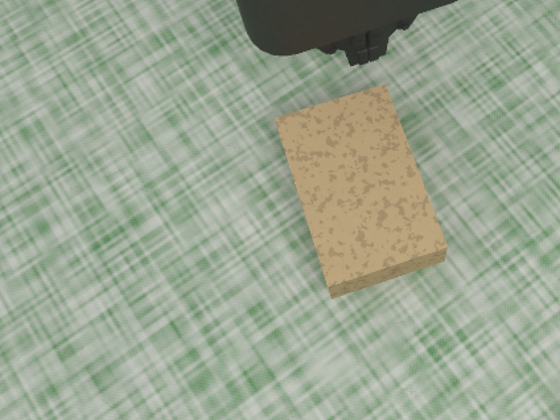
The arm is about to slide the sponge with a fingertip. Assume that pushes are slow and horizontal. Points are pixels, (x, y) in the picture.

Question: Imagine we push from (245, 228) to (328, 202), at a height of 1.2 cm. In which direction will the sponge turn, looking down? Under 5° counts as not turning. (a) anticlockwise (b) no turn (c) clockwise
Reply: b
